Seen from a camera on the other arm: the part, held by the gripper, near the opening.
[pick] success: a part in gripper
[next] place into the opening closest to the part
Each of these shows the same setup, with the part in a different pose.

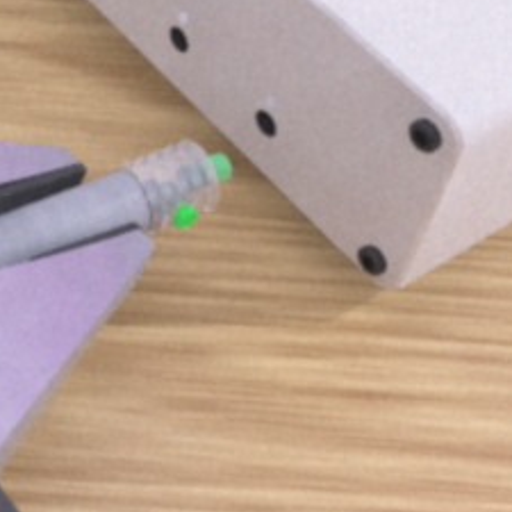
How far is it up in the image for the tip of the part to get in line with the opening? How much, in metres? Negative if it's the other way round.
0.003
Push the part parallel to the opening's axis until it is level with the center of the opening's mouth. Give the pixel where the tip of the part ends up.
(278, 136)

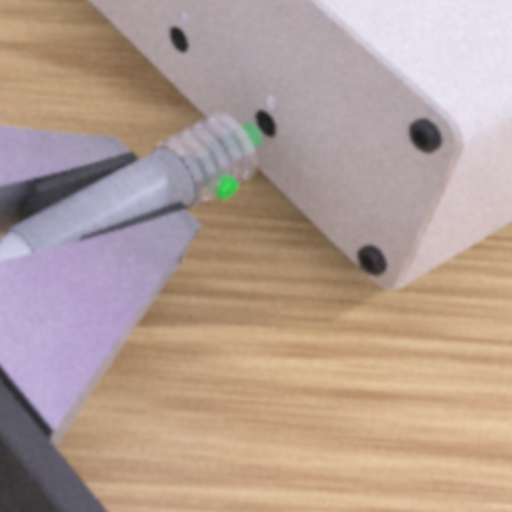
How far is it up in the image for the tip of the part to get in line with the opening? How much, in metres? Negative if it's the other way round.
0.001
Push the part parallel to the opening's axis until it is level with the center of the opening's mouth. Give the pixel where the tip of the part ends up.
(262, 129)

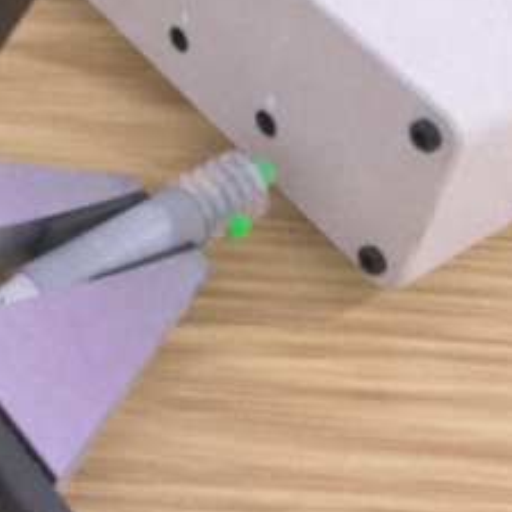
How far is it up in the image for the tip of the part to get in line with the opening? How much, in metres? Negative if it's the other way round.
0.007
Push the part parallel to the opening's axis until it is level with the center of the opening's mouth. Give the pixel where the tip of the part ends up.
(282, 162)

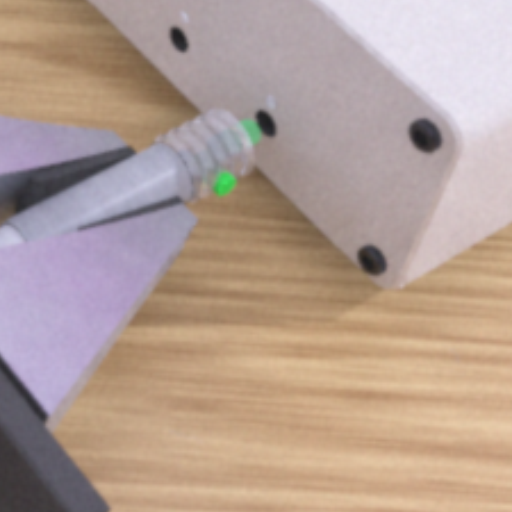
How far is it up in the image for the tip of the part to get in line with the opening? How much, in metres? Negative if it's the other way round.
0.000
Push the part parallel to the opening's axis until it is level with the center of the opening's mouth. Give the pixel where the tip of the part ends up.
(265, 123)

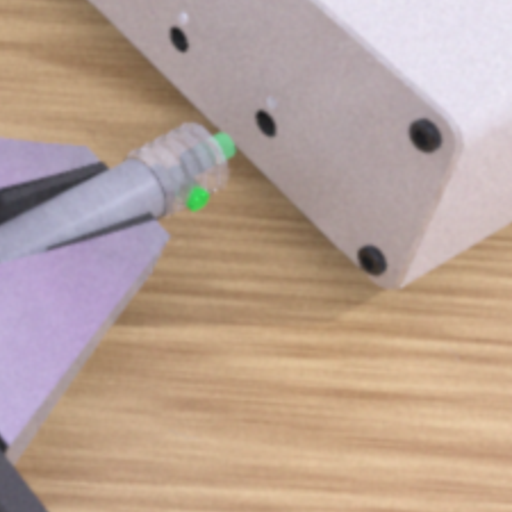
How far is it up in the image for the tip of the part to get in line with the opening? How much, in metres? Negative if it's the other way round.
0.000
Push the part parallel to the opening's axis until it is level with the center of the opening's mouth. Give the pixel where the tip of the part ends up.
(266, 123)

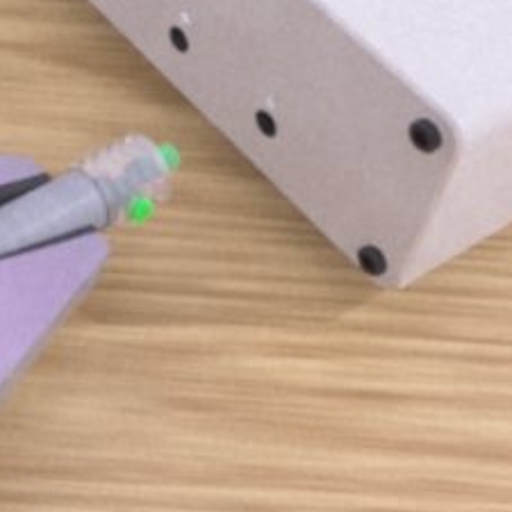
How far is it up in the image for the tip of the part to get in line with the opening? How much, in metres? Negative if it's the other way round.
-0.003
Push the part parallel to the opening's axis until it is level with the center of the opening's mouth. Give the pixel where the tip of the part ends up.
(253, 112)

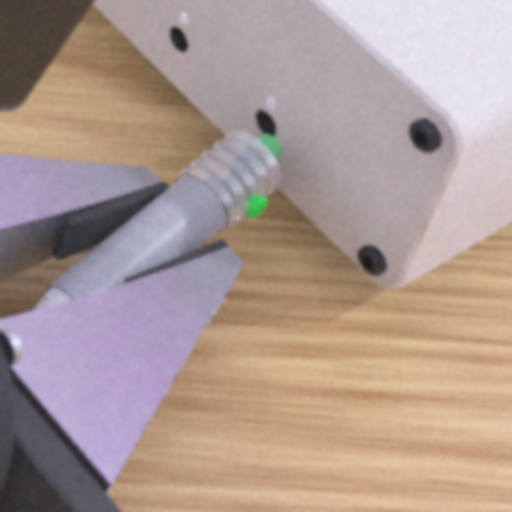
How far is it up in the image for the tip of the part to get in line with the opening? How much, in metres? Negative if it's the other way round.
0.004
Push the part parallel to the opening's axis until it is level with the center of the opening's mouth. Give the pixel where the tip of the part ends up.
(276, 142)

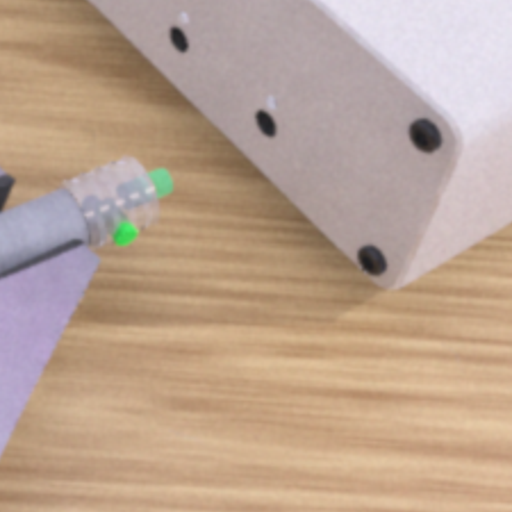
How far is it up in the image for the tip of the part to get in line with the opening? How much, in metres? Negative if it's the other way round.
0.001
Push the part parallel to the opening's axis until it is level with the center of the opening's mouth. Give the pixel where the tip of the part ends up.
(264, 128)
